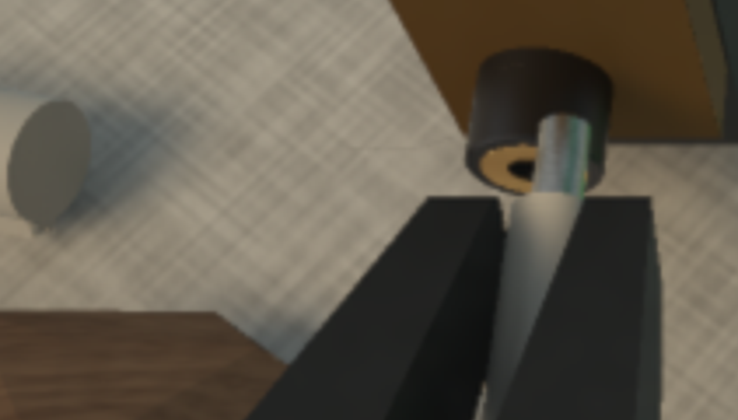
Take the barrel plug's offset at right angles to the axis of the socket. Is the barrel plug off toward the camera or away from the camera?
toward the camera

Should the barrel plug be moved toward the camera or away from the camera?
away from the camera

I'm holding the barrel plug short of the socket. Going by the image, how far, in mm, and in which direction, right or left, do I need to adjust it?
2.9 mm, left

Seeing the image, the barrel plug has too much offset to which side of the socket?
The right

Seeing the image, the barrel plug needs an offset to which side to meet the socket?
The left
